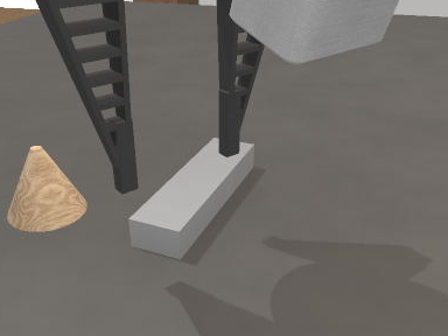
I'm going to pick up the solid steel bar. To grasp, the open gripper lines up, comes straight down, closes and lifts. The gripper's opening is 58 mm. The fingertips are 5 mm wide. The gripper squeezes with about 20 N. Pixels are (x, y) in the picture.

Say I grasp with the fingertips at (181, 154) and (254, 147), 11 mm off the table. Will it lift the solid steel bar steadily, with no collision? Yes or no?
No
